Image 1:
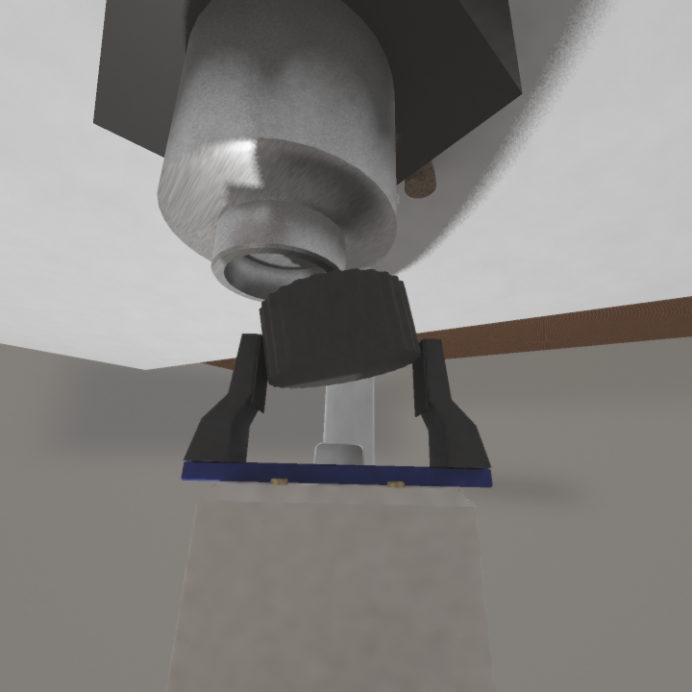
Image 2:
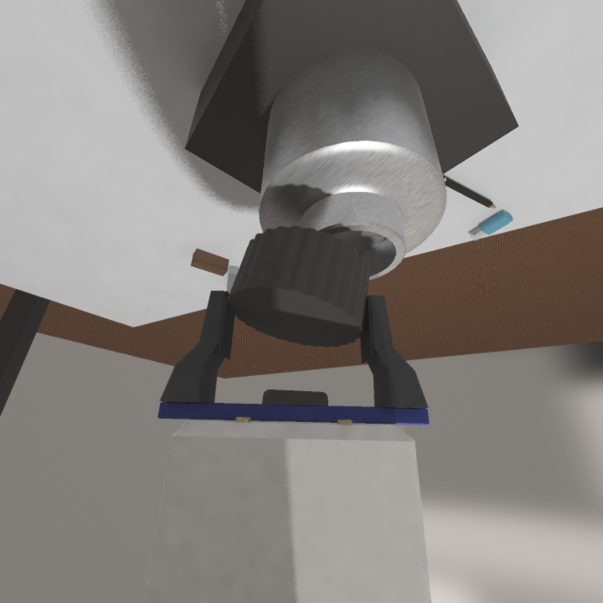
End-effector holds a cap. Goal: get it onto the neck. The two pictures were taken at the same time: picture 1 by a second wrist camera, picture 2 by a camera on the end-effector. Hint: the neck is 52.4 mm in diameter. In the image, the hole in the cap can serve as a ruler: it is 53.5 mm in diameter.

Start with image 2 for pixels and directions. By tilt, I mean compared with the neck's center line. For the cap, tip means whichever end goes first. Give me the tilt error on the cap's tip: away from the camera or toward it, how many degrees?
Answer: Away from the camera, 2°
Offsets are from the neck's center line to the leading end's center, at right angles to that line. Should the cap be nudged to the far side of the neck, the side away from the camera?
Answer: Yes
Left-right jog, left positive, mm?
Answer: -21.4 mm
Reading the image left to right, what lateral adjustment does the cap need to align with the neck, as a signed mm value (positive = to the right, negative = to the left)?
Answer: +21.4 mm
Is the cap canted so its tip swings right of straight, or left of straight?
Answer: Right
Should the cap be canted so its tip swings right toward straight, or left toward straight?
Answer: Left
